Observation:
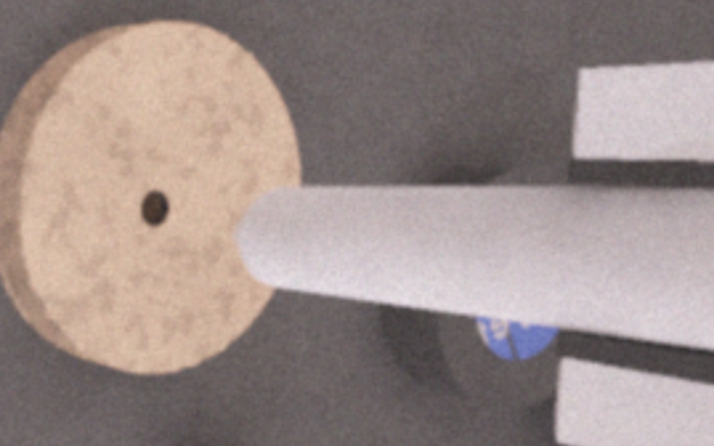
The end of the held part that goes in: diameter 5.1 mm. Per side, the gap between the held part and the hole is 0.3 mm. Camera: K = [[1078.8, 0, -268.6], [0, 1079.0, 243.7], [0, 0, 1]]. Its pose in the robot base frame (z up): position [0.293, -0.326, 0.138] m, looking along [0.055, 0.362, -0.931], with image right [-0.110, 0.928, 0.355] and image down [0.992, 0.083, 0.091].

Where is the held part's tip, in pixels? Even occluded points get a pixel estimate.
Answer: (249, 234)

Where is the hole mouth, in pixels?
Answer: (155, 208)

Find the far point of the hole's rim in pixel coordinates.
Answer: (169, 209)

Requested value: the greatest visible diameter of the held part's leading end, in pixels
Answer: 36 px

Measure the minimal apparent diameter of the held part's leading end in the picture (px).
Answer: 32 px

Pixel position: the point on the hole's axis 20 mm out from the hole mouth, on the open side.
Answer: (262, 217)

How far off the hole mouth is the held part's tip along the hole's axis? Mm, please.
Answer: 15.0 mm

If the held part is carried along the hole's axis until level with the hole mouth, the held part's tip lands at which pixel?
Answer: (170, 226)

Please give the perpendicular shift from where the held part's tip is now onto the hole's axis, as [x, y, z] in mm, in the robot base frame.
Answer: [-2.4, -3.5, 0.0]

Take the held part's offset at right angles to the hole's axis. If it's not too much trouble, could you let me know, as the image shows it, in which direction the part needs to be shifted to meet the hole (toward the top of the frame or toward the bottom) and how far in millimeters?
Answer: Toward the top of the frame, 2.5 mm

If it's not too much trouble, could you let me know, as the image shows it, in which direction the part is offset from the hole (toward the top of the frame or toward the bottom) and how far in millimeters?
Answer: Toward the bottom of the frame, 2.5 mm

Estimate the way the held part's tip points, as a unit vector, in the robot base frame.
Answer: [0.02, 0.17, -0.99]

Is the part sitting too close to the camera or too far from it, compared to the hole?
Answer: Too far

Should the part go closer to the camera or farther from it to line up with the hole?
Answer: Closer

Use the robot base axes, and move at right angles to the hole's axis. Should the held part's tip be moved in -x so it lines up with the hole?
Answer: yes

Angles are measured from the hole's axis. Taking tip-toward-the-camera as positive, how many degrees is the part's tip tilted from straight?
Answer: -10 degrees

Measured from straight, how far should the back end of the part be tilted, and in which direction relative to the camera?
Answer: 10°, away from the camera

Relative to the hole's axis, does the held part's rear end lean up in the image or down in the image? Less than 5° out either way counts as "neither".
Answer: neither
